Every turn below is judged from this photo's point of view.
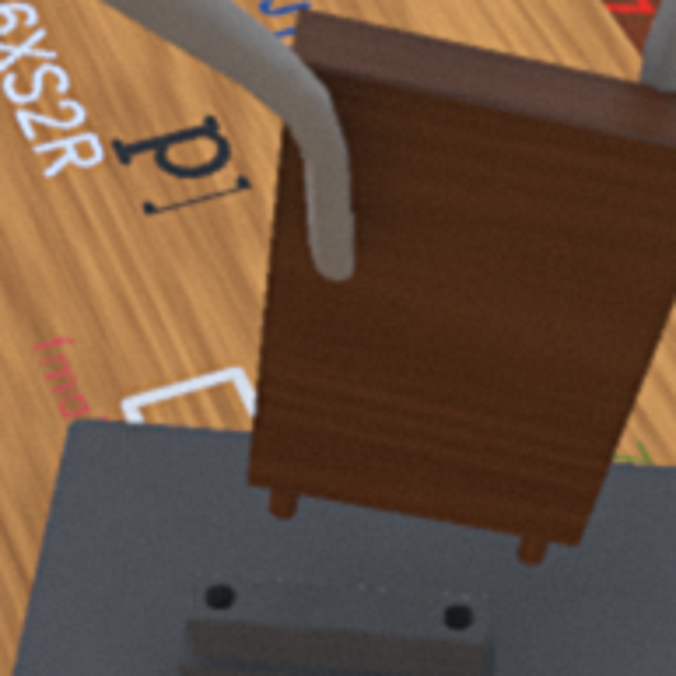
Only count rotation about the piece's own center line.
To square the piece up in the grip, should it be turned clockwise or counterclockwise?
counterclockwise
